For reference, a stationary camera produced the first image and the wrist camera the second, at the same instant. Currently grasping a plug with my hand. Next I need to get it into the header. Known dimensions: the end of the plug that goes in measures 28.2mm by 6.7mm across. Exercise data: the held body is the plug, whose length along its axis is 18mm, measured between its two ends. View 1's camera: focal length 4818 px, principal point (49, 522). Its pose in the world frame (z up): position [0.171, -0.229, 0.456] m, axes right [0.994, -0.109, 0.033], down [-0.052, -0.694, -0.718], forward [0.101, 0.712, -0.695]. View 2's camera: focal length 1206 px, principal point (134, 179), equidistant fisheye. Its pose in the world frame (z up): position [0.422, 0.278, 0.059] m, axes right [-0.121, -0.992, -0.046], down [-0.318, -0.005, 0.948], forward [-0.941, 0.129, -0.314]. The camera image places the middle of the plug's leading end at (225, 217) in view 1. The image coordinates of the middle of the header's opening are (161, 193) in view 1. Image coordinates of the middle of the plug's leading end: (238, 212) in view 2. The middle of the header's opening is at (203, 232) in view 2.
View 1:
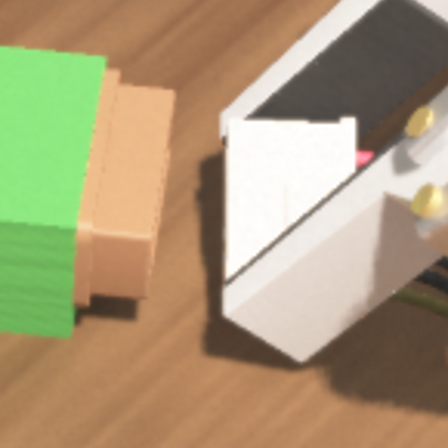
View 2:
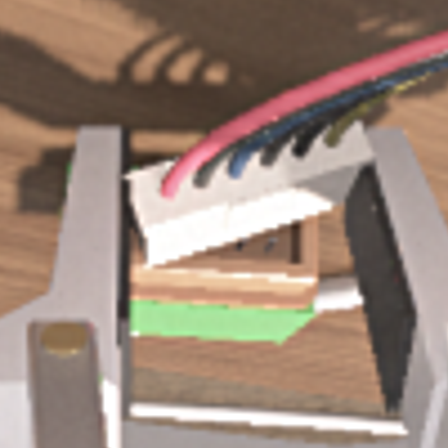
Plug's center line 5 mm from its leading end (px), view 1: (260, 218)
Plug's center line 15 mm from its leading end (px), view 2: (248, 175)
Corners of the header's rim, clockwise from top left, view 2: (103, 199), (303, 214), (302, 264), (100, 250)
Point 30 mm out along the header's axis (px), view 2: (244, 164)
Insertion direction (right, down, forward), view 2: [-0.11, 0.31, 0.95]
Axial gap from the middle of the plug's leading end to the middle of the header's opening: 9 mm
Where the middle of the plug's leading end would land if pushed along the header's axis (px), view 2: (226, 231)
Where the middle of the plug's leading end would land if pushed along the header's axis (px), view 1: (159, 210)
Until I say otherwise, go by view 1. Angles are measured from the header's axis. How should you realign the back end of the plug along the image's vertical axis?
Tilt it down
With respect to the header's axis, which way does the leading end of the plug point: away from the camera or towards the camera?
Towards
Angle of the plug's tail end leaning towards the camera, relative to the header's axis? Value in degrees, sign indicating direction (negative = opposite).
-5
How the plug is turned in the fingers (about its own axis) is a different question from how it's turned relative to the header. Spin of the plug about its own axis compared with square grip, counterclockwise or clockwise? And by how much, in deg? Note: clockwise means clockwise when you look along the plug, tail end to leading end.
Counterclockwise, 18°
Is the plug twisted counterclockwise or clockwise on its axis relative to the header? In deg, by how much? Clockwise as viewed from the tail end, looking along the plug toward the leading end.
Counterclockwise, 21°
